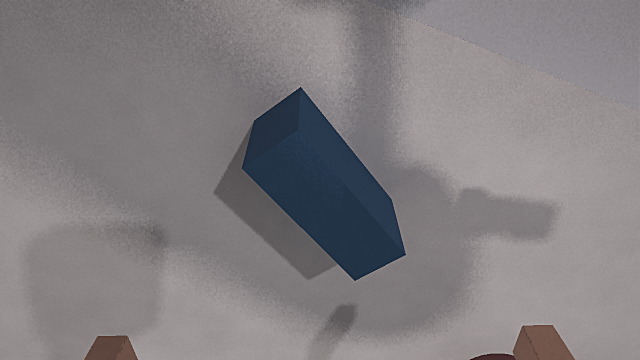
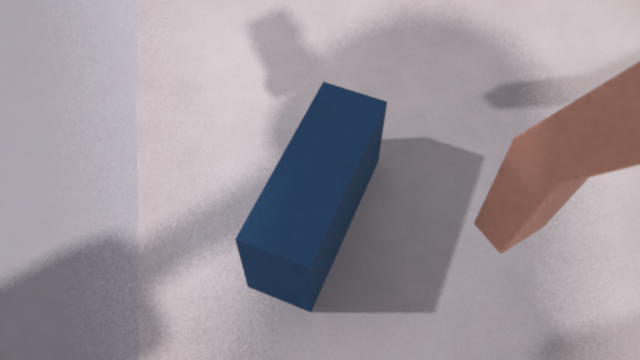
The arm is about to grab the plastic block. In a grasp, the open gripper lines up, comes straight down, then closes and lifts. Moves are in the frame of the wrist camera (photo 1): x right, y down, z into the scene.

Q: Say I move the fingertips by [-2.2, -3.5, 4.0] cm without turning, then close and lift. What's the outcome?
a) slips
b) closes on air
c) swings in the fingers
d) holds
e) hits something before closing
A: d

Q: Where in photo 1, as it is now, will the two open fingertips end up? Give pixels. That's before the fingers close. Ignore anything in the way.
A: [120, 196] and [395, 189]

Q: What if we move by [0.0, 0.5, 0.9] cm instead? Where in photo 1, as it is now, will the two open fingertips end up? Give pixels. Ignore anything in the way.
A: [148, 353] and [500, 344]

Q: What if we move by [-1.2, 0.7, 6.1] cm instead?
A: [172, 303] and [413, 297]
